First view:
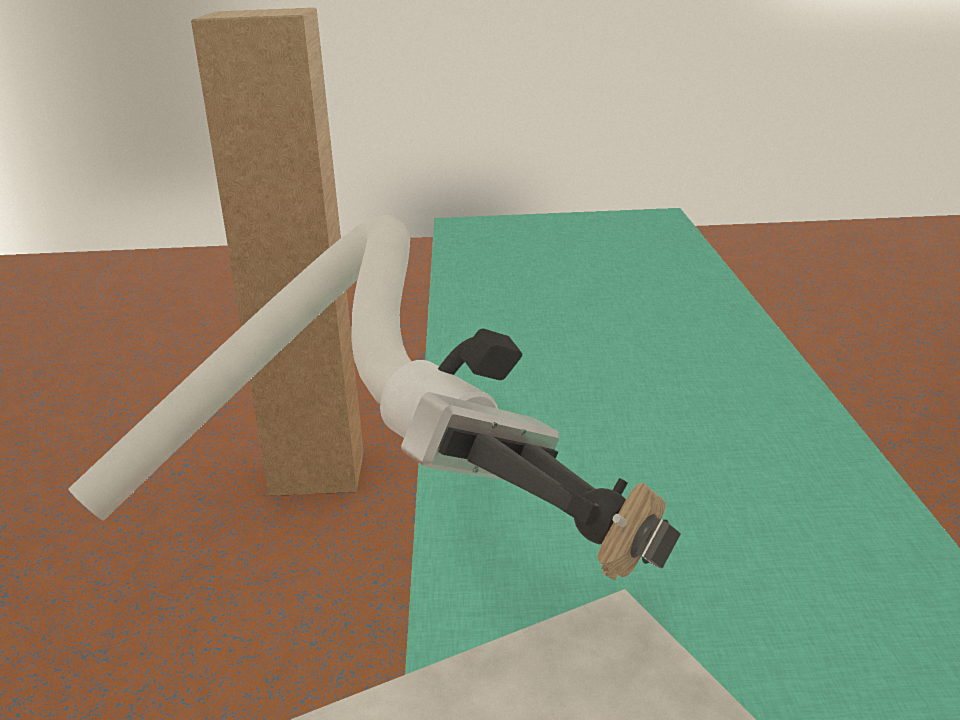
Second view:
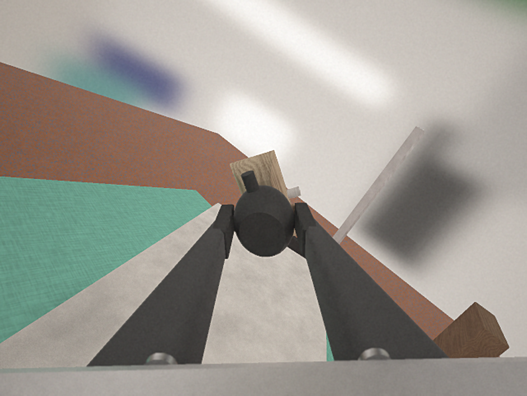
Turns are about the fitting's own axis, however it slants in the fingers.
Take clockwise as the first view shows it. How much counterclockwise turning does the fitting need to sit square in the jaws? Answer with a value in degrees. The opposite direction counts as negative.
17

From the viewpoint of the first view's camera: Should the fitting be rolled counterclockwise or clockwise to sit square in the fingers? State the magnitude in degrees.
counterclockwise, 17°
